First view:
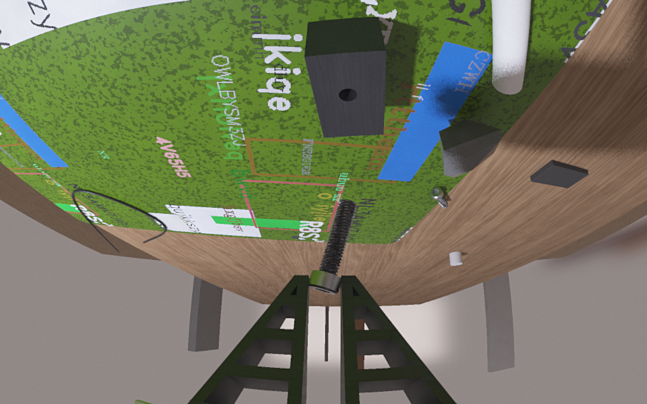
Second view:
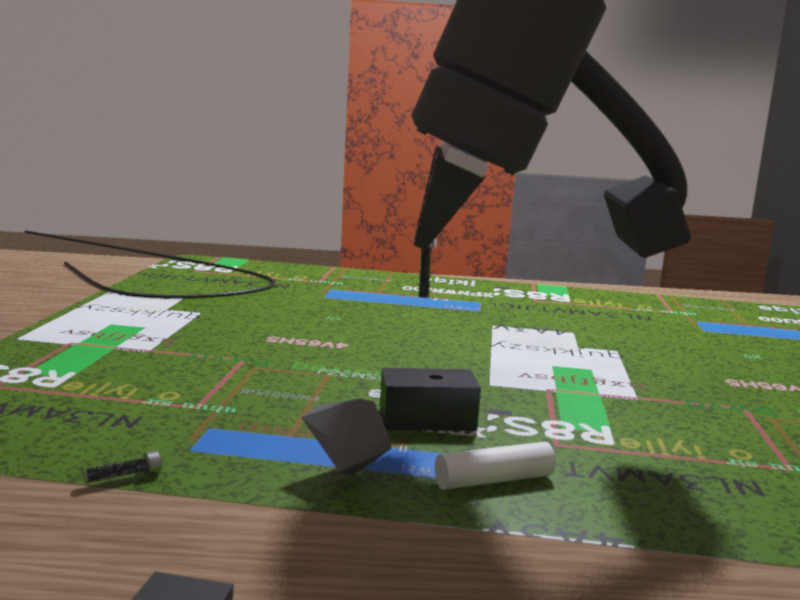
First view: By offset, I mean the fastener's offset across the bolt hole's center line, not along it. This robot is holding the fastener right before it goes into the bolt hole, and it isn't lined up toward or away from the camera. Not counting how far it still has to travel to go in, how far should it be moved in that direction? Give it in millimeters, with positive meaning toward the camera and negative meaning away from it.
+8.6 mm
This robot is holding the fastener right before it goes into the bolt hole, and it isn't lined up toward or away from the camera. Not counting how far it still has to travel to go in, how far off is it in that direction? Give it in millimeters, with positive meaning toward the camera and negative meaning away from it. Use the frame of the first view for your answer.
-8.6 mm
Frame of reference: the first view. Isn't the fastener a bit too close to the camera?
No
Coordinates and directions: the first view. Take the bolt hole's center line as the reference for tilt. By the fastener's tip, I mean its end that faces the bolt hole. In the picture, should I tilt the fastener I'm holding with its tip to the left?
Yes
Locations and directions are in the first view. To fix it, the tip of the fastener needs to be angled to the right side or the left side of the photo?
It needs to be angled to the left side.
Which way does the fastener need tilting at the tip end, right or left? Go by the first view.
Left
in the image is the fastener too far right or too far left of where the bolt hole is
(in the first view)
too far left
